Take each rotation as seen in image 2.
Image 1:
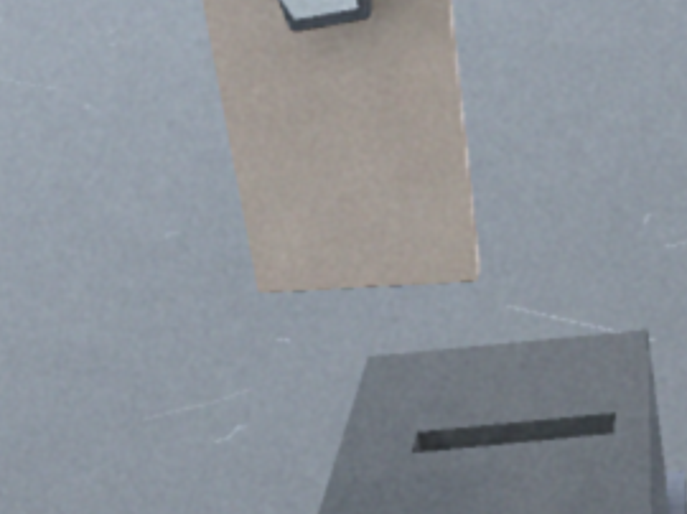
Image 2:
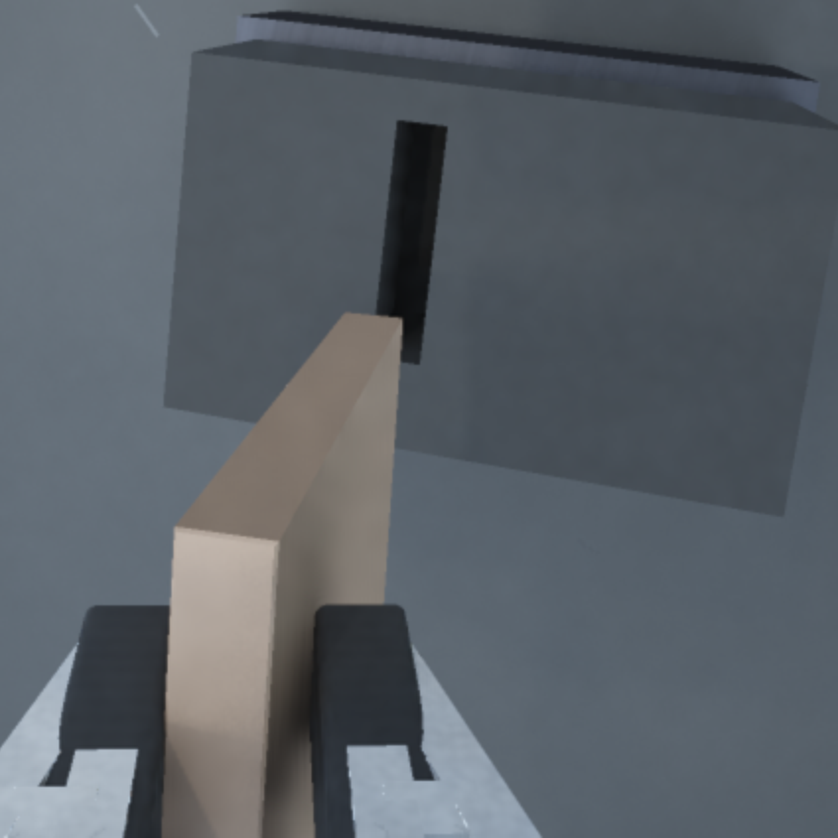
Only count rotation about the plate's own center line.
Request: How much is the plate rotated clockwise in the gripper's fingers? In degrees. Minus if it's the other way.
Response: 2

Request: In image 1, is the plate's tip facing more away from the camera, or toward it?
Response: Away
